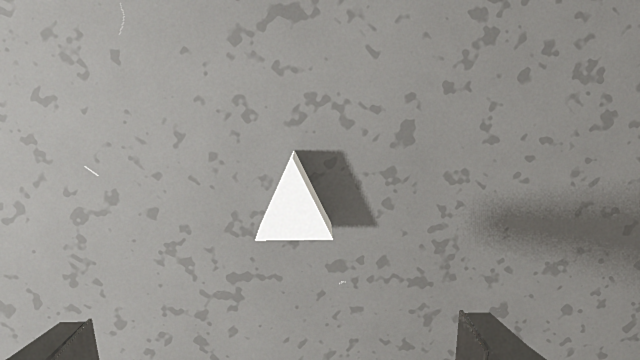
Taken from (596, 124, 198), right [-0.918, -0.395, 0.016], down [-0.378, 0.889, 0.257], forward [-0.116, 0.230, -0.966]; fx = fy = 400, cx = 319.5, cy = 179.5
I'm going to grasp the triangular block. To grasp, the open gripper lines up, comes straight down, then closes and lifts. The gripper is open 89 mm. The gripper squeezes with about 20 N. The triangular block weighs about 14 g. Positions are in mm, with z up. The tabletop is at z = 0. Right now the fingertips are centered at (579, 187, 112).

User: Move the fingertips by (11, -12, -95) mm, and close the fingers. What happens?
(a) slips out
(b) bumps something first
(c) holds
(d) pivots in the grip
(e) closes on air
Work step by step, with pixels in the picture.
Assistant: Open fingertips: (187, 183) and (378, 179)
Their height above the table: 18 mm
Way in: clear.
The fingers overlap it by 3 mm from their tips.
Width at the pads: 17 mm
Once gripped, the pads press on it about 25° from head-on.
Weight: about 14 g
Center of mass: (294, 206), 14 mm horizontally from the middle of where it's gripped
The pads can hold that.
Answer: c

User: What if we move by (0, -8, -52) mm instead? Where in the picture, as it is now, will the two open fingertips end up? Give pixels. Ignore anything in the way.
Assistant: (177, 235) and (418, 230)

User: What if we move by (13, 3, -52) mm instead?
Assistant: (134, 249) and (373, 244)
